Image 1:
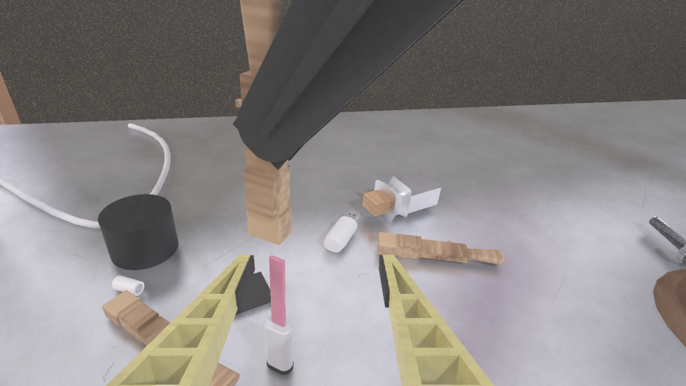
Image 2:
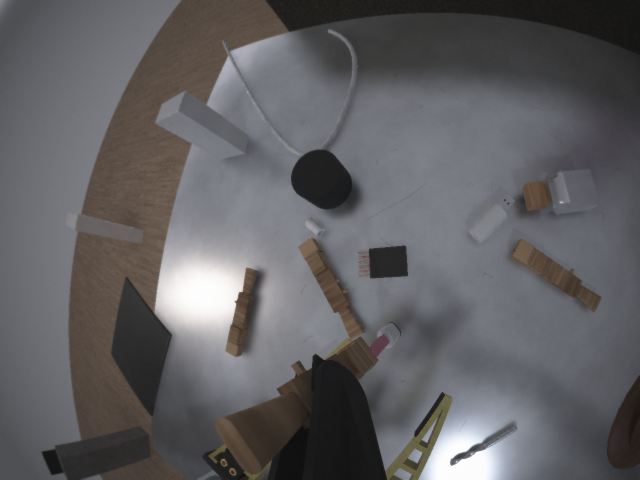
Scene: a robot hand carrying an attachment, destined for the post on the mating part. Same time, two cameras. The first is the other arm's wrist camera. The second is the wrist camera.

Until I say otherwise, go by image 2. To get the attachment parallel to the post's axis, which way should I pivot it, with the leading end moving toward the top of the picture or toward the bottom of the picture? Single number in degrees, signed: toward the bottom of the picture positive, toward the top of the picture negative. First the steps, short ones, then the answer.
Leading end at [362, 353]
50 mm back along its center line: [315, 392]
If it were straight, that would be at [315, 391]
The difference has a component of 0.8 px toward the bottom of the picture
At about 3.12 px/mm, that's 0.8 / 3.12 = 0.3 mm
Its tail end leans asin(0.3 / 50) = 0° that way
Answer: 0
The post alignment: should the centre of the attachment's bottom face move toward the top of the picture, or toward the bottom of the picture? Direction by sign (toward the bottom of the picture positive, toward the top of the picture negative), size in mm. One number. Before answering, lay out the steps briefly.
Leading end at [362, 353], post at [371, 352]
Gap along the axis ≈ 11.2 mm
Pushed straight on, it lands at [368, 348]
Its miss has a component of 4.5 px toward the top of the picture
Scale that way ≈ 1.95 px/mm
Offset = 4.5 / 1.95 = 2.3 mm
Answer: +2.3
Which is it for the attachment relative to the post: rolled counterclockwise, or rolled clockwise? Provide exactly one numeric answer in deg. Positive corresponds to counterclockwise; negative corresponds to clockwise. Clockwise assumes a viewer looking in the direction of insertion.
+1
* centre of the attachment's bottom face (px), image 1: [269, 233]
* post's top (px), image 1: [276, 258]
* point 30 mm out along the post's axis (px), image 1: [275, 194]
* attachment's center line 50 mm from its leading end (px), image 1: [264, 108]
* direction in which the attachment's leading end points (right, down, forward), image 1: [-0.07, 0.84, 0.54]
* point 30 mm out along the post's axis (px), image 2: [353, 370]
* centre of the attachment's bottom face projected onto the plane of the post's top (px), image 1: [270, 255]
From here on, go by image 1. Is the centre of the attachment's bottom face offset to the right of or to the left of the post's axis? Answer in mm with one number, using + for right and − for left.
-2.4
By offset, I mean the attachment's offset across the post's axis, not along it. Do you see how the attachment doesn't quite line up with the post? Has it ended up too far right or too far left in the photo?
It's ended up too far left.
